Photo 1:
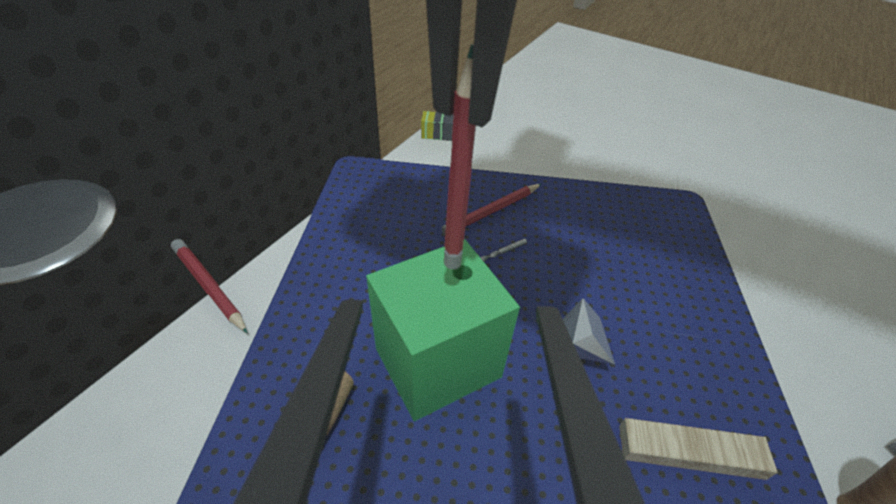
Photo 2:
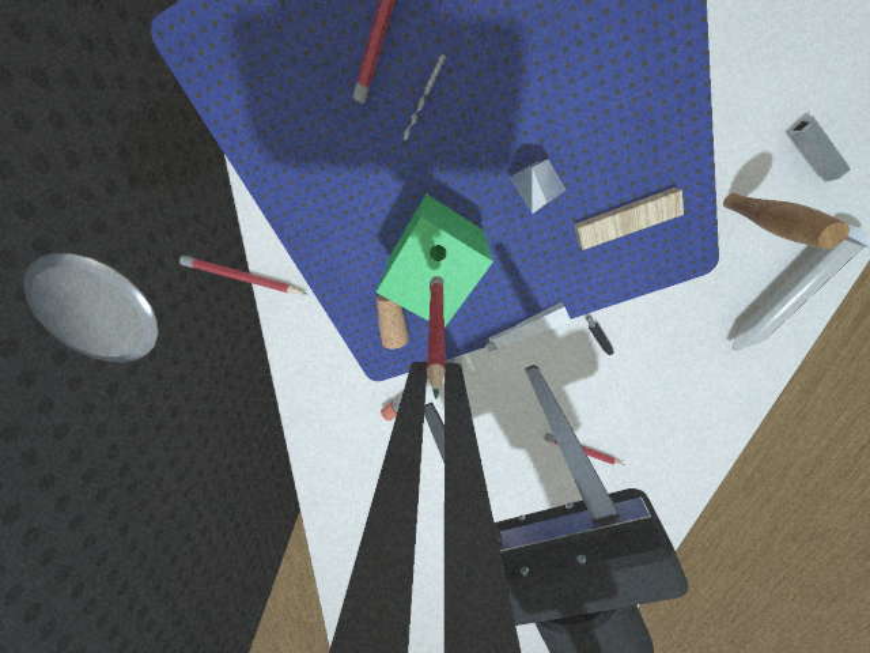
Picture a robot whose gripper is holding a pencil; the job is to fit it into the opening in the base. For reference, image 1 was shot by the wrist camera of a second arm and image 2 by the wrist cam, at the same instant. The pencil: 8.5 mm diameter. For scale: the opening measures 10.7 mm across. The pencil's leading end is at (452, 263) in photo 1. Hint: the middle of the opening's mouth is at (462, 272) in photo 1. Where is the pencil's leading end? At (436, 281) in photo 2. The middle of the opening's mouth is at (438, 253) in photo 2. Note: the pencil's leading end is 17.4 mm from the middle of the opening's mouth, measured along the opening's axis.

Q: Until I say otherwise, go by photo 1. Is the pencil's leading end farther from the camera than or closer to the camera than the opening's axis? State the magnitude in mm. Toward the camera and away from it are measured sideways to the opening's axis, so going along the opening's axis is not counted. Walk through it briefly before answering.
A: Photo 1: leading end at (452, 263), opening at (462, 272)
Photo 2: leading end at (436, 281), opening at (438, 253)
Let g be the gap along the axis, d the offset away from photo 1's camera, and s the offset to the right in photo 1
s ≈ -5.4 mm
In photo 1 it looks 3.7 mm out along the axis: 0.66 g + 0.75 d + 0.01 s = 3.7
In photo 2 it looks 16.9 mm out along the axis: 0.33 g - 0.84 d - 0.43 s = 16.9
Solving: g = 17.6 mm, d = -10.5 mm
Answer: 10.5 mm closer
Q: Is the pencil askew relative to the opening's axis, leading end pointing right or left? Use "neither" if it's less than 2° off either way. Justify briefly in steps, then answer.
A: Leading end at (452, 263)
50 mm back along its center line: (459, 180)
If it were straight, that would be at (458, 179)
The difference has a component of 1.6 px right
At about 2.5 px/mm, that's 1.6 / 2.5 = 0.6 mm
Its rear end leans asin(0.6 / 50) = 1° that way, so its leading end points left
Answer: neither
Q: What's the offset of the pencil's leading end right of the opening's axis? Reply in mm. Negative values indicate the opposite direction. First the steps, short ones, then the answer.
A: Leading end at (452, 263), opening at (462, 272)
Gap along the axis ≈ 17.4 mm
Pushed straight in, it lands at (450, 287)
Its miss has a component of 10.6 px left
Scale that way ≈ 1.96 px/mm
Offset = 10.6 / 1.96 = 5.4 mm
Answer: -5.4
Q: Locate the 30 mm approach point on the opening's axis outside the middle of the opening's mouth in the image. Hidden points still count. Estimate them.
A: (466, 230)
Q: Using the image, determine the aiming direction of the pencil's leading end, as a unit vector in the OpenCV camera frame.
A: [-0.05, 0.67, 0.74]
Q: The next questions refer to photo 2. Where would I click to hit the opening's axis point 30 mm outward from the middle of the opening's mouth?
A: (437, 271)
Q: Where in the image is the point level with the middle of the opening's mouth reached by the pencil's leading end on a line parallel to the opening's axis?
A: (437, 270)
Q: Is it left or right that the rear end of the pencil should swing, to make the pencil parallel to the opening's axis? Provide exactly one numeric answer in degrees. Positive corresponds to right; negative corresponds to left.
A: -1
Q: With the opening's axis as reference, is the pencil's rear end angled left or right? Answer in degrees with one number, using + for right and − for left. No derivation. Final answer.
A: 1
